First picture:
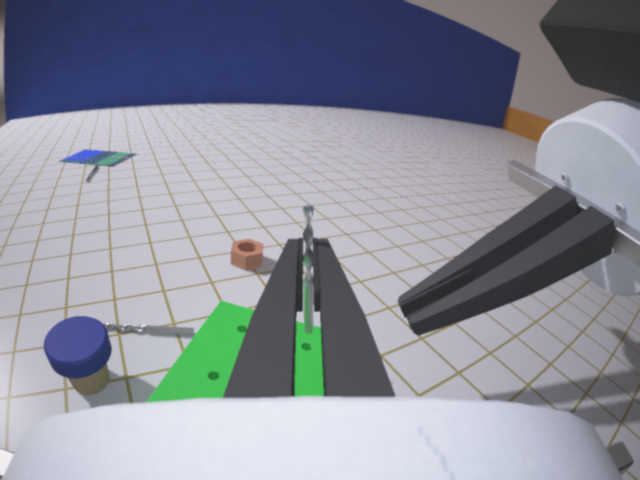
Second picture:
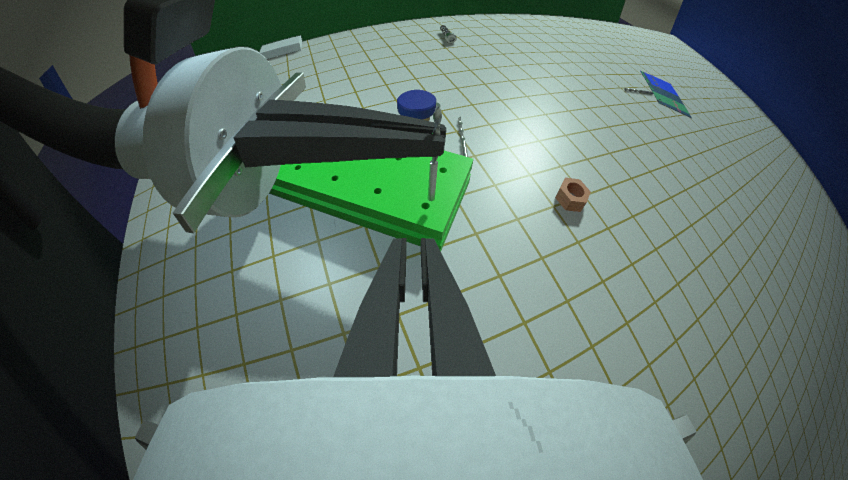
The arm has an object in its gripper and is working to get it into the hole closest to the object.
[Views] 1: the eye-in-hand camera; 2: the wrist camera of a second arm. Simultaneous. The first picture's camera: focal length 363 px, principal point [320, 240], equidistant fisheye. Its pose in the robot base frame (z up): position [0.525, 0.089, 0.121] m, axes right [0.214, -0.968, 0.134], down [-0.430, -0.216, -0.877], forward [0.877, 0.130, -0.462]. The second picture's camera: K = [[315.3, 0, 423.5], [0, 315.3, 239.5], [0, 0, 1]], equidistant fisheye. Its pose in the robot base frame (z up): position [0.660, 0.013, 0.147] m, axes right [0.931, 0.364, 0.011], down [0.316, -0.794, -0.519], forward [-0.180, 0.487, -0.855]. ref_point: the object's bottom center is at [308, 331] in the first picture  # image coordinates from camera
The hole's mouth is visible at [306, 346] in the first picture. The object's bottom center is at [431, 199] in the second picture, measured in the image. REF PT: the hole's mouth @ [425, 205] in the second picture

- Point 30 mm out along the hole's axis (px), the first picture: [316, 284]
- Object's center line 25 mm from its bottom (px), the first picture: [308, 276]
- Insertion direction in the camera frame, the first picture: [-0.13, 0.88, 0.46]
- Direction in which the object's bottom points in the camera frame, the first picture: [-0.01, 0.89, 0.46]
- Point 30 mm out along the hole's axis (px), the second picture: [426, 163]
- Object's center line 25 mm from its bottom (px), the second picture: [434, 158]
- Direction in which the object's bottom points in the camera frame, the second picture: [-0.04, 0.62, 0.79]
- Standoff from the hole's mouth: 6 mm
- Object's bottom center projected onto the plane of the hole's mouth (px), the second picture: [430, 206]
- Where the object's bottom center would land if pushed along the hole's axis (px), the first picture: [306, 341]

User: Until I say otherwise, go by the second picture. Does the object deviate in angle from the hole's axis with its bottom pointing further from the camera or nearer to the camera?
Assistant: Nearer

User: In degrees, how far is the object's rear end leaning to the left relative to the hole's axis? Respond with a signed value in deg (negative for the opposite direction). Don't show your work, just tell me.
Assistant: -1
